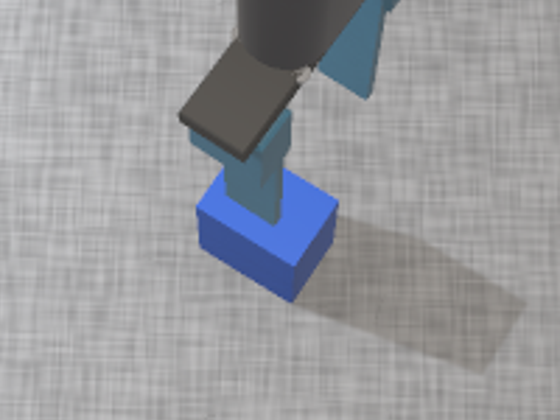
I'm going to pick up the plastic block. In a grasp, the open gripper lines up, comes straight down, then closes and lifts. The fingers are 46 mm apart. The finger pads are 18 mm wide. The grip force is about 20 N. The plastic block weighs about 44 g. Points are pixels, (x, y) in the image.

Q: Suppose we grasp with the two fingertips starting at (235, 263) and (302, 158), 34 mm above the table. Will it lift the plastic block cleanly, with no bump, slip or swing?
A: Yes.
